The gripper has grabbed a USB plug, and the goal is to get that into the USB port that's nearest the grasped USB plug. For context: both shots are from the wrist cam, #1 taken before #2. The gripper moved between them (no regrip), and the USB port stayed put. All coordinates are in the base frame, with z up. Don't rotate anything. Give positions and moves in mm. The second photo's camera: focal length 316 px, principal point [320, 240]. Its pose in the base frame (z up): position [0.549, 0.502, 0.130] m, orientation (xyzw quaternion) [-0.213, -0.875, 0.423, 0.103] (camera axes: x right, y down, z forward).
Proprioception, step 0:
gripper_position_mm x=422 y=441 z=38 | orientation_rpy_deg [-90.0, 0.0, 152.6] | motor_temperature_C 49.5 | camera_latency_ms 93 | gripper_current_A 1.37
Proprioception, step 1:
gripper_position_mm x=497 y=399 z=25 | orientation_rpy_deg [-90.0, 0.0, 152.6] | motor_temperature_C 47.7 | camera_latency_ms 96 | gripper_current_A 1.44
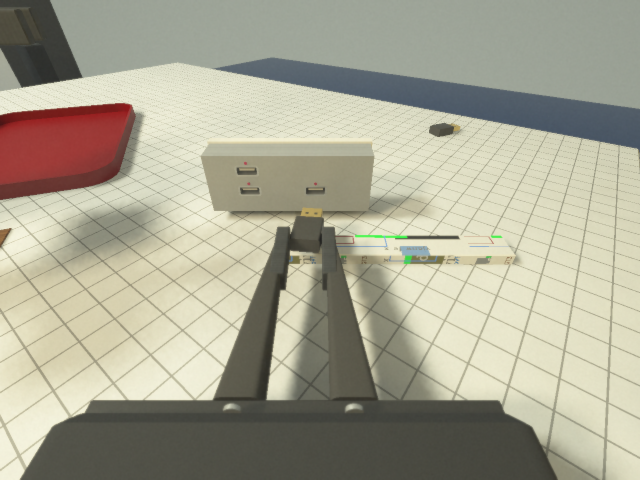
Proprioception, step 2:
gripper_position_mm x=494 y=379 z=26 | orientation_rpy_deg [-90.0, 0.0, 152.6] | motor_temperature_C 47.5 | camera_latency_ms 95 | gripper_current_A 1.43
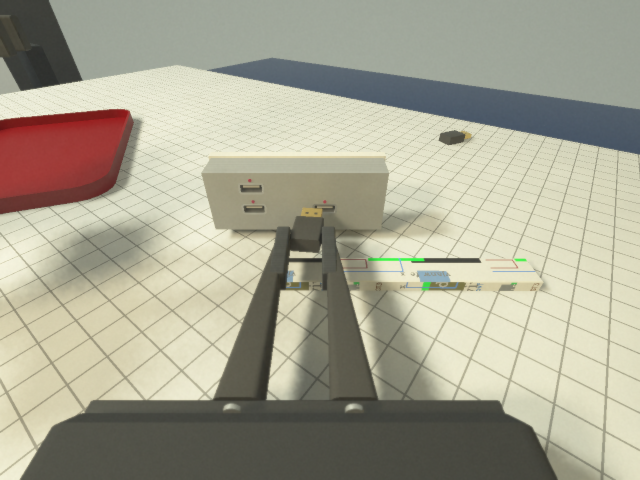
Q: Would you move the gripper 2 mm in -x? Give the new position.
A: x=492 y=379 z=26
